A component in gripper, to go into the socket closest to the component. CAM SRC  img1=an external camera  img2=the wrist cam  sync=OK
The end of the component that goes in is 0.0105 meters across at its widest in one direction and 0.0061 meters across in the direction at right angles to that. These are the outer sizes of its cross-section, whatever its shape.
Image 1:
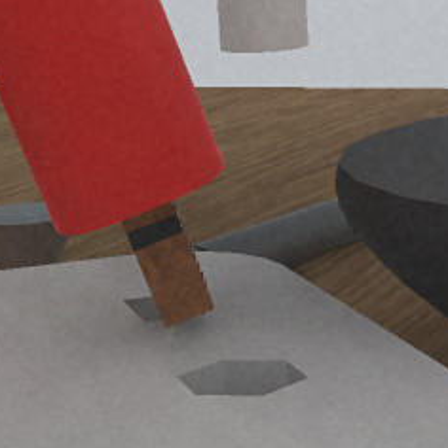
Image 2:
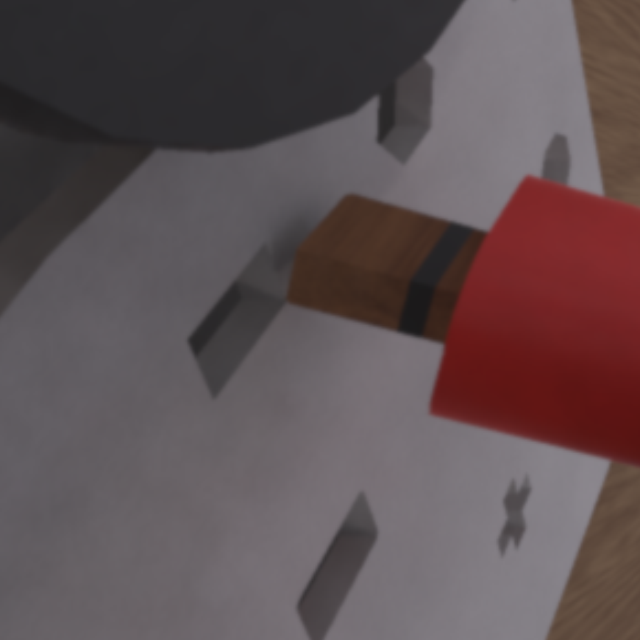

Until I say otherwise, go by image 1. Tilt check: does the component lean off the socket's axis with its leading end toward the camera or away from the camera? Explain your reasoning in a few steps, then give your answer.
If it were straight, the component would be seen about 76° from end-on
It's seen about 71° from end-on
Its tail end leans 76 - 71 = 5° toward the camera, so its leading end points away from the camera
So: Away

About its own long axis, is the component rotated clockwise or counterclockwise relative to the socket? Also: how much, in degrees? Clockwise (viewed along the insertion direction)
Clockwise, 11°

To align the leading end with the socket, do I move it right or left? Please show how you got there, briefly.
Leading end at (186, 304), socket at (163, 306)
Gap along the axis ≈ 2.3 mm
Pushed straight in, it lands at (187, 323)
Its miss has a component of 23.6 px right
Scale that way ≈ 8.25 px/mm
Offset = 23.6 / 8.25 = 2.9 mm
So: Left

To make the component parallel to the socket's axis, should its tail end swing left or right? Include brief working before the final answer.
Leading end at (186, 304)
30 mm back along its center line: (93, 76)
If it were straight, that would be at (172, 55)
The difference has a component of 80.4 px left
At about 8.67 px/mm, that's 80.4 / 8.67 = 9.3 mm
Its tail end leans asin(9.3 / 30) = 18° that way, so its leading end points right
So: Right

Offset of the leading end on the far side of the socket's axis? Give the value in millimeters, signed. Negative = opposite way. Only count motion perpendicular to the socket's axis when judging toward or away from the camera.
-8.7
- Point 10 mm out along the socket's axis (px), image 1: (158, 228)
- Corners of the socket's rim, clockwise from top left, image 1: (122, 300), (180, 292), (205, 314), (145, 322)
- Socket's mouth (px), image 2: (240, 319)
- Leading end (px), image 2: (316, 245)
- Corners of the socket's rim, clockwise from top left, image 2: (265, 241), (287, 301), (213, 401), (186, 339)
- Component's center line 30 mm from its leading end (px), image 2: (626, 329)
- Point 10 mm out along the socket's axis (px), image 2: (351, 325)
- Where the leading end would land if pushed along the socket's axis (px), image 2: (292, 243)

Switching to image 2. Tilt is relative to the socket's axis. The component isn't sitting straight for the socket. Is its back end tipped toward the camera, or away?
Away

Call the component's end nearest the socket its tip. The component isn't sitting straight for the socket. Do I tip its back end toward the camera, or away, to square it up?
Toward

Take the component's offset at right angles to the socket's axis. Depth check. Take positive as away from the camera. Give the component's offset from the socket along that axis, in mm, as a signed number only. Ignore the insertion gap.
+5.9

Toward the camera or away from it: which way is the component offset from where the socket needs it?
Away
